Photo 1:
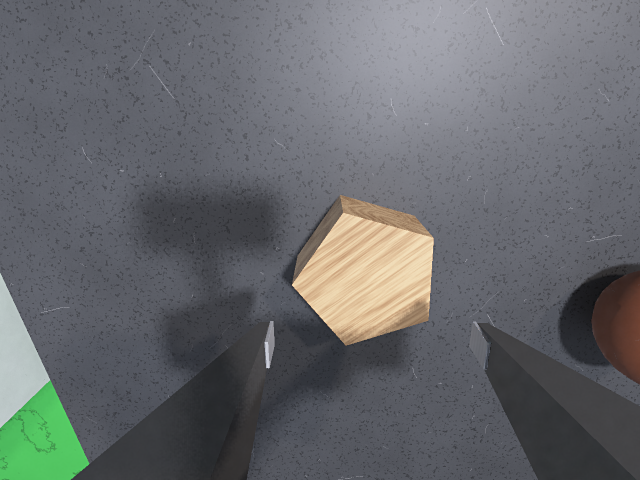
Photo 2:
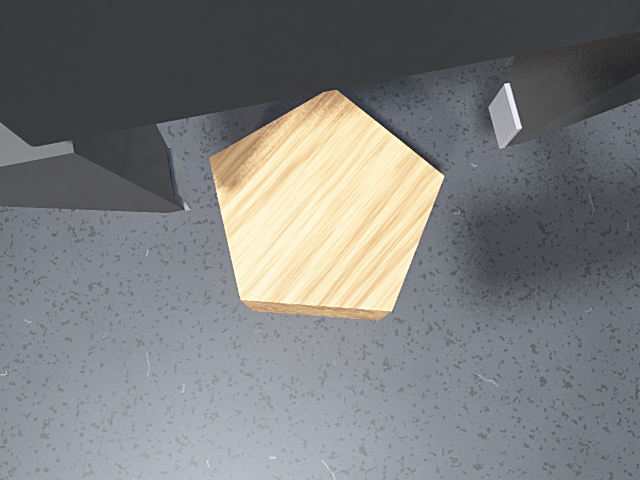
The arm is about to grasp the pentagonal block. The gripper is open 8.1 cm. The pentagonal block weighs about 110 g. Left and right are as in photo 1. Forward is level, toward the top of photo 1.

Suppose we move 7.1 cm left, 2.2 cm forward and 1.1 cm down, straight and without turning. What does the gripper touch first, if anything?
Nothing

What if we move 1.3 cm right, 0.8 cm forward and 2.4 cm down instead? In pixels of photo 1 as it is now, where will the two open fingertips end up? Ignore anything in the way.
(307, 288) and (480, 289)

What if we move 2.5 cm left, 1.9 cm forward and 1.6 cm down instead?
(221, 274) and (405, 274)

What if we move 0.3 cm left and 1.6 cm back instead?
(268, 365) and (458, 366)

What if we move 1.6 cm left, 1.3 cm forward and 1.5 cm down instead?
(241, 288) and (425, 288)

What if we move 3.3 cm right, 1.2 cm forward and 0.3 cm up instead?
(354, 312) and (562, 312)

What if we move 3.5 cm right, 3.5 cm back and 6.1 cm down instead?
(347, 327) and (483, 327)

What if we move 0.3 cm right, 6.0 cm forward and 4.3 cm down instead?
(287, 171) and (458, 171)
